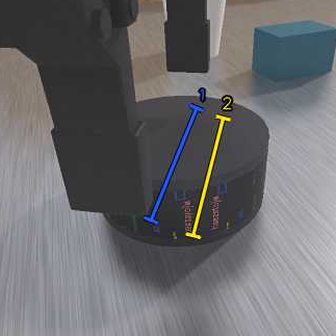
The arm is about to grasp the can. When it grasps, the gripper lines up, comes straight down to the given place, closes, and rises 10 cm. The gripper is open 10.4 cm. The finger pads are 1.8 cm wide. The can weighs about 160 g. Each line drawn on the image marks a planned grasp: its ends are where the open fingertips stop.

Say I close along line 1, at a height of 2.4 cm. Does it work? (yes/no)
yes
